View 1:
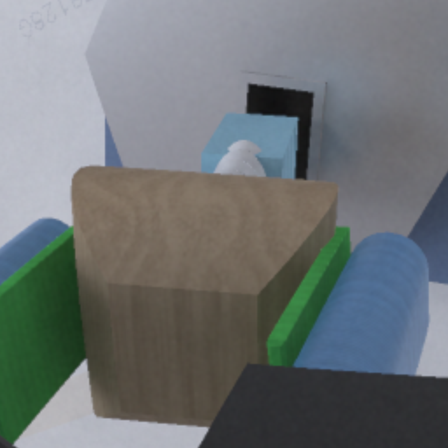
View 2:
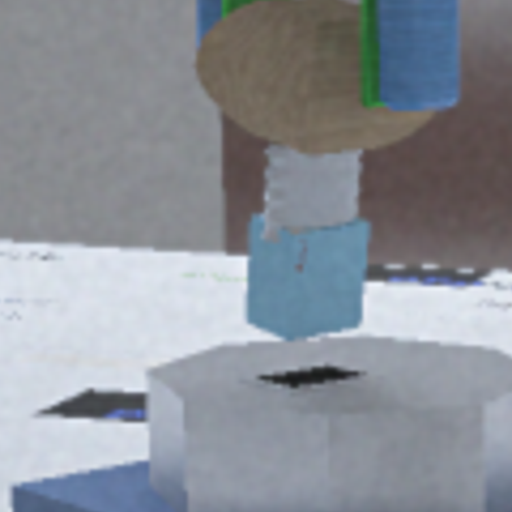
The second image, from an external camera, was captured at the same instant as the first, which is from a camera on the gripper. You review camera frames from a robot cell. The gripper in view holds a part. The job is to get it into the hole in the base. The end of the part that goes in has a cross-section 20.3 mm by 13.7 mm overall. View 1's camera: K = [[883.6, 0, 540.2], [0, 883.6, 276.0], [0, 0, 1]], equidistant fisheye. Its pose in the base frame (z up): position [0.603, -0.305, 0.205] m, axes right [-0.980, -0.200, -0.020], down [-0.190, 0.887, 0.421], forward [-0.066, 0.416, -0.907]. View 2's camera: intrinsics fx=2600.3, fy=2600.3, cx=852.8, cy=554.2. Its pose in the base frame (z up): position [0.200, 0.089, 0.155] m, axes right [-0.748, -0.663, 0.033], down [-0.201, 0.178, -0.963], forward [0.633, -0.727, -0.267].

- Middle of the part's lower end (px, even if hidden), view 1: (260, 163)
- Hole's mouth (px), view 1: (276, 136)
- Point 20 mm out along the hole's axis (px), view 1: (245, 167)
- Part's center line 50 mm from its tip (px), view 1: (210, 286)
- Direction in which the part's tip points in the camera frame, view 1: [-0.14, -0.46, 0.88]
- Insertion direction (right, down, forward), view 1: [0.02, -0.42, 0.91]
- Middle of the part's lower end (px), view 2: (303, 325)
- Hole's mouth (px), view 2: (311, 376)
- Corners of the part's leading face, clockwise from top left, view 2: (247, 323), (318, 310), (358, 328), (287, 341)
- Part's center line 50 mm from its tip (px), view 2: (319, 96)
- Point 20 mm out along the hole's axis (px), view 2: (308, 284)
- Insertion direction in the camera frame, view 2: [-0.03, 0.96, 0.27]
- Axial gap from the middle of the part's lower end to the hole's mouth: 11.4 mm
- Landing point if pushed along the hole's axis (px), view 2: (304, 378)
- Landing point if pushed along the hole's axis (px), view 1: (278, 146)
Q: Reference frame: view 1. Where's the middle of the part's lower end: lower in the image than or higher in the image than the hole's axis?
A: Lower
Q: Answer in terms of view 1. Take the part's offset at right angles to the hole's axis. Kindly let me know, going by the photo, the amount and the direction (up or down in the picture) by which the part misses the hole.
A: Down, 2.2 mm
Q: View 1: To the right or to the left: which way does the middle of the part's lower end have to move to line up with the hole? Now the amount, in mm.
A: 0.0 mm
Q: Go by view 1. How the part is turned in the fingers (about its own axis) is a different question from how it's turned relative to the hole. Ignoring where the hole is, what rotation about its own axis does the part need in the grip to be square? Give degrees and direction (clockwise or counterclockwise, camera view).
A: 6° counterclockwise
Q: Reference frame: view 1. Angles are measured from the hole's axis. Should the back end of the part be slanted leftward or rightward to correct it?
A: It should be slanted leftward.
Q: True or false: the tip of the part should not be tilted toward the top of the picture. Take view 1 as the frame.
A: True
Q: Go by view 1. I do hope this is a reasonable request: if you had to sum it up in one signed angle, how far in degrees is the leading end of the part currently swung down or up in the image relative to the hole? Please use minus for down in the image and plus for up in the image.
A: +3°
